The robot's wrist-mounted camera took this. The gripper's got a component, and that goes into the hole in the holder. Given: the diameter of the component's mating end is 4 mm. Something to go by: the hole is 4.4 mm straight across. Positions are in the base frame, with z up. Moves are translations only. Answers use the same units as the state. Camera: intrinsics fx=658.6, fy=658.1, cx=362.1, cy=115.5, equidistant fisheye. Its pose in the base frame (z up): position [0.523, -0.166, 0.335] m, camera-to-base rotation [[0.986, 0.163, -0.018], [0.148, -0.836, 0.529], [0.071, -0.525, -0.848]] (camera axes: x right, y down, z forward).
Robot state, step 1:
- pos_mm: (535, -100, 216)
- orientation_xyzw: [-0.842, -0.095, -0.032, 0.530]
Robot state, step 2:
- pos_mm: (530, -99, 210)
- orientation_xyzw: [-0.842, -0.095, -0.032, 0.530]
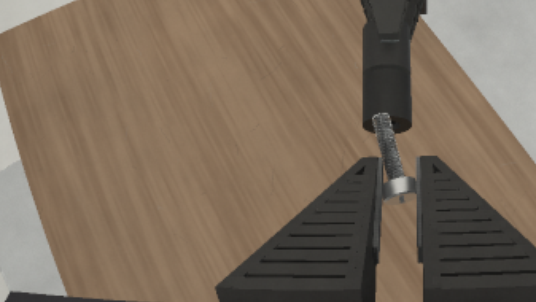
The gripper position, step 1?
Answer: (535, -100, 216)
